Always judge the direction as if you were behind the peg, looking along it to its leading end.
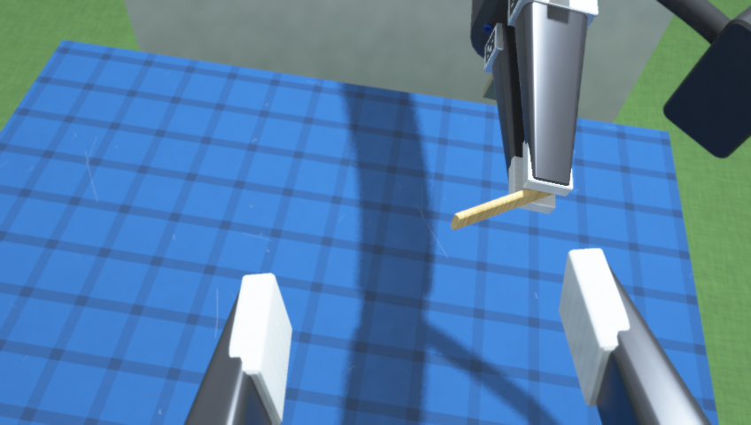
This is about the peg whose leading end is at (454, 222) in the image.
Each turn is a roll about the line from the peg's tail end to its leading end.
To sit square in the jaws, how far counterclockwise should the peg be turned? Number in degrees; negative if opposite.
+9.0
